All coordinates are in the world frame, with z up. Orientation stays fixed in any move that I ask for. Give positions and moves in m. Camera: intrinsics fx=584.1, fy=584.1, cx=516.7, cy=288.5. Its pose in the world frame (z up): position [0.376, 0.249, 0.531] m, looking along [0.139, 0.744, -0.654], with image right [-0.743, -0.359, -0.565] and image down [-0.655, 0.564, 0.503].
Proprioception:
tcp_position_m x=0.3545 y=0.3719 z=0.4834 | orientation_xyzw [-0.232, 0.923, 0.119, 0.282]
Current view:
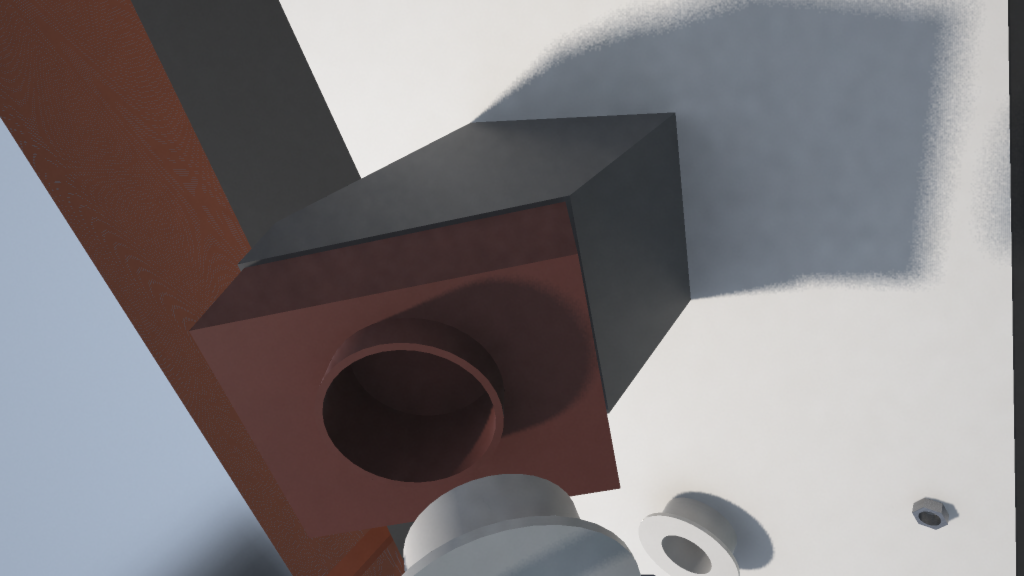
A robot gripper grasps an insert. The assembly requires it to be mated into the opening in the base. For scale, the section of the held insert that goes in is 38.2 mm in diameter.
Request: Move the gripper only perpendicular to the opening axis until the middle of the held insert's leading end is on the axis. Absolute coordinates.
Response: x=0.3772 y=0.3645 z=0.4924

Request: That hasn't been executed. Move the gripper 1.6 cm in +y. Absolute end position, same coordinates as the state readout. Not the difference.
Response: x=0.3545 y=0.3879 z=0.4834
